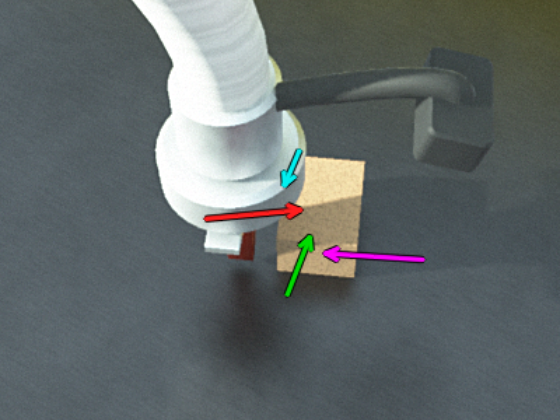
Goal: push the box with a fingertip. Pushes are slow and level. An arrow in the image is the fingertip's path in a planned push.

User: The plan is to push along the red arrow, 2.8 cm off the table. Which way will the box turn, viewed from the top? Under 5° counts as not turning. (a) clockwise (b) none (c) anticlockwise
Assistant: b
